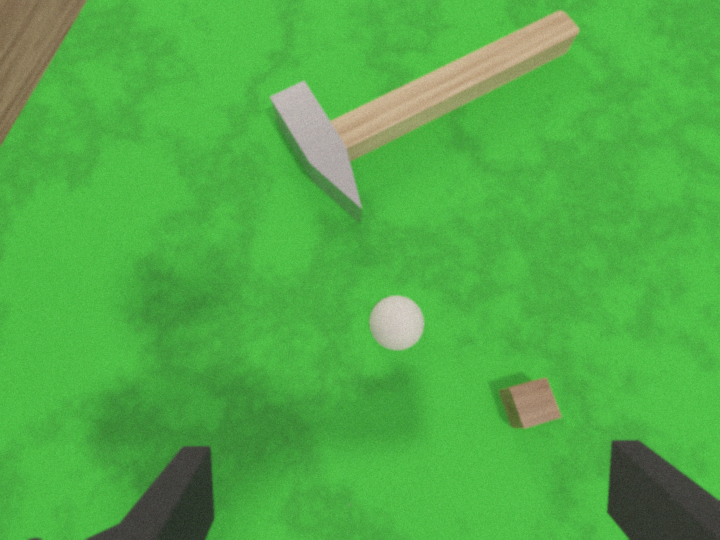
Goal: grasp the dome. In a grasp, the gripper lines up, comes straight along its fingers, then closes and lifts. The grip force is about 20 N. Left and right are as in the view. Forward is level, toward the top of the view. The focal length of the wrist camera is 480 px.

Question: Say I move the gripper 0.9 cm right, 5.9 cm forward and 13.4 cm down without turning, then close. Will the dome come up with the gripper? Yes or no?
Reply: No

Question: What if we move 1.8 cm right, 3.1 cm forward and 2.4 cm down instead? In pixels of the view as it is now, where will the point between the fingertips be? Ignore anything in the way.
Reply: (454, 370)

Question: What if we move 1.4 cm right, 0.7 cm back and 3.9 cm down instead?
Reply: (442, 488)

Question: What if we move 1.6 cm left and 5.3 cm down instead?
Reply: (353, 462)

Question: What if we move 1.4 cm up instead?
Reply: (418, 488)
